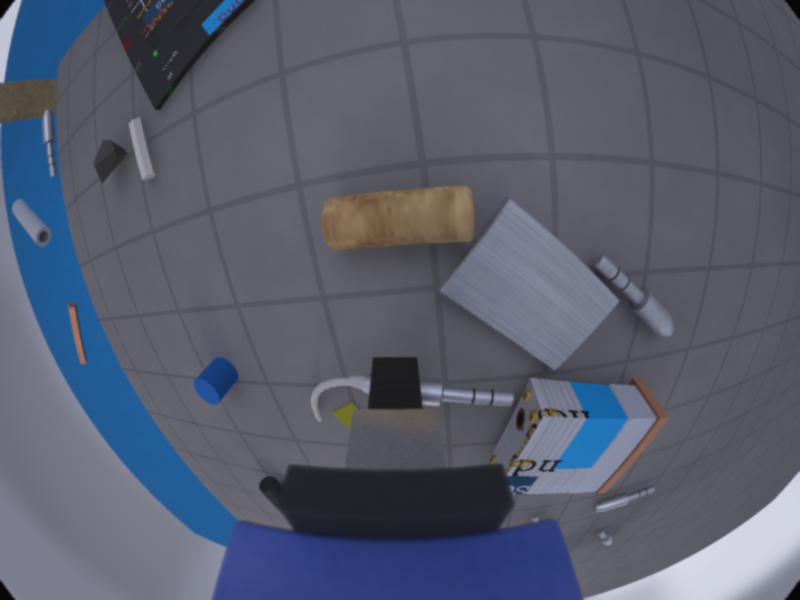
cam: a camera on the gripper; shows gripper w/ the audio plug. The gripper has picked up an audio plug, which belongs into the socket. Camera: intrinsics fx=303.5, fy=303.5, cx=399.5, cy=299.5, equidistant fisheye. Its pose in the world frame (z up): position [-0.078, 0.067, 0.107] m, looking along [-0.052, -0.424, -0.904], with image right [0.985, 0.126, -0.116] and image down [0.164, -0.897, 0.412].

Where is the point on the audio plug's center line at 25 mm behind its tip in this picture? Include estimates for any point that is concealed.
(452, 394)
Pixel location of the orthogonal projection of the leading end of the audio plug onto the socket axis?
(501, 417)
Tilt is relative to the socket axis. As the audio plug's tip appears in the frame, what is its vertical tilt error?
Tip tilted up
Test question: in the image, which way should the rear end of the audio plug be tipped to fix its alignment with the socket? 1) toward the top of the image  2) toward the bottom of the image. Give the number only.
1
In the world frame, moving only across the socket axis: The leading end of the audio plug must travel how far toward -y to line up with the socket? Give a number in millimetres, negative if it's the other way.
13.1
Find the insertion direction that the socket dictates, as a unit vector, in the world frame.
[1.00, 0.00, 0.00]
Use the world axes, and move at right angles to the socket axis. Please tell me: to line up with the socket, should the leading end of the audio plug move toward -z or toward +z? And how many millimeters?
2.0 mm -z
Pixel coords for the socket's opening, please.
(520, 419)
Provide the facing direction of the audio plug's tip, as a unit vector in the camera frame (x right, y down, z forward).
[0.99, 0.12, -0.06]
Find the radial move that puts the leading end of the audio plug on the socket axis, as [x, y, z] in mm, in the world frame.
[0.0, -13.1, -2.0]
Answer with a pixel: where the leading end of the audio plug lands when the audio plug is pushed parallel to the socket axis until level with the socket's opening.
(532, 400)
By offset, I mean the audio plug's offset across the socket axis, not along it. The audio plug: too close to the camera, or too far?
Too close
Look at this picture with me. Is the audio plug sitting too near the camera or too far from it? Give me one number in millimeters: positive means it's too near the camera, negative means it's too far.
+10.3 mm
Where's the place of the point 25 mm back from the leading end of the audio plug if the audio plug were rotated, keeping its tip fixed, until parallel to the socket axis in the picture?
(453, 391)
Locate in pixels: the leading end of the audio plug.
(512, 398)
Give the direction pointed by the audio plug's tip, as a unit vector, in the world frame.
[1.00, 0.04, -0.01]
